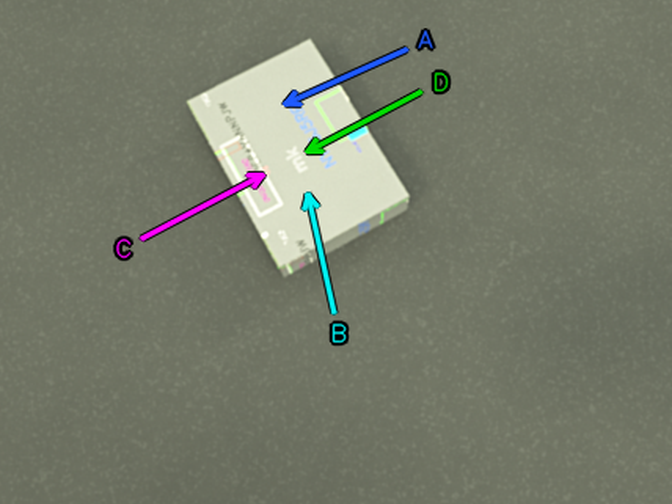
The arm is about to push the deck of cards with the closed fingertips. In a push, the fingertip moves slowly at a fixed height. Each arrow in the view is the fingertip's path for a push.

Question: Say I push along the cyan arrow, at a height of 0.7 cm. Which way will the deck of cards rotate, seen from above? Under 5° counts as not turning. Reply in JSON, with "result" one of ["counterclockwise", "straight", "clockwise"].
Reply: {"result": "straight"}
